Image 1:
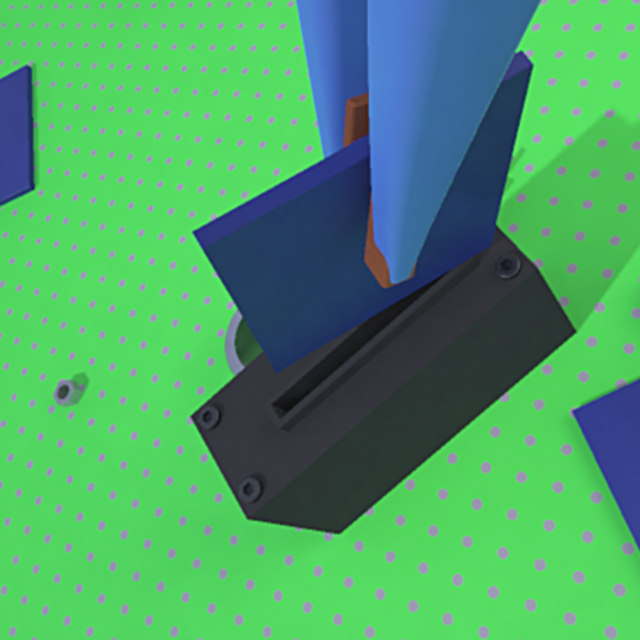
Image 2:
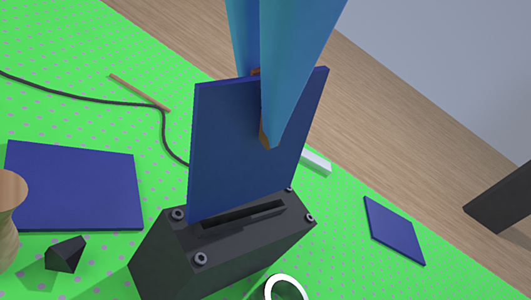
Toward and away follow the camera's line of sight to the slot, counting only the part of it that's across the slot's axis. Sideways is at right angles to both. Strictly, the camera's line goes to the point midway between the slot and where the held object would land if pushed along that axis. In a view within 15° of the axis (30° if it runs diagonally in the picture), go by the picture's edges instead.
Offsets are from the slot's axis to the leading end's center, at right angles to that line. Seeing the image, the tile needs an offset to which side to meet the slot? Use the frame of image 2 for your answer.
The right
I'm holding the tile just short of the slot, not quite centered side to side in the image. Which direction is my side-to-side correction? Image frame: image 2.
Rightward.
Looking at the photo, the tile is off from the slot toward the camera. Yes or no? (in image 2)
Yes
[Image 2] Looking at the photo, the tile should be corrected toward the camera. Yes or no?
No
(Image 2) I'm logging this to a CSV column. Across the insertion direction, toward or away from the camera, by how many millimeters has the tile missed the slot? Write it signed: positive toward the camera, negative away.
8
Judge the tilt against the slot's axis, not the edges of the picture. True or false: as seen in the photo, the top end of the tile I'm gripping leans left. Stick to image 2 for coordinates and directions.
True
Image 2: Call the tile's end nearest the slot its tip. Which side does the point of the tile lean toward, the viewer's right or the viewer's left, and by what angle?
The viewer's right, 18°
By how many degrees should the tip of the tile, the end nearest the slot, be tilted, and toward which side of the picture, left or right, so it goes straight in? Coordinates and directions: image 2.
18° to the left
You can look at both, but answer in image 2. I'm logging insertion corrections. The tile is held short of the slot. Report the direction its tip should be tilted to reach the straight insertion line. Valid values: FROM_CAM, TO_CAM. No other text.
TO_CAM
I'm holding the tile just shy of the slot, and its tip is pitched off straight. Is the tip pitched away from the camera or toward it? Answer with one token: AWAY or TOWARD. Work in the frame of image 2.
AWAY
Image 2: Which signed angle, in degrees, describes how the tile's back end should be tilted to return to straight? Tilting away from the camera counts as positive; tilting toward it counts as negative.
+10°
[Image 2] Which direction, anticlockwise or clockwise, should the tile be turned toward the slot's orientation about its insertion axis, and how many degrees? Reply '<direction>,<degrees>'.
anticlockwise,4
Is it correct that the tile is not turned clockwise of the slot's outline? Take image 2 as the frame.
No
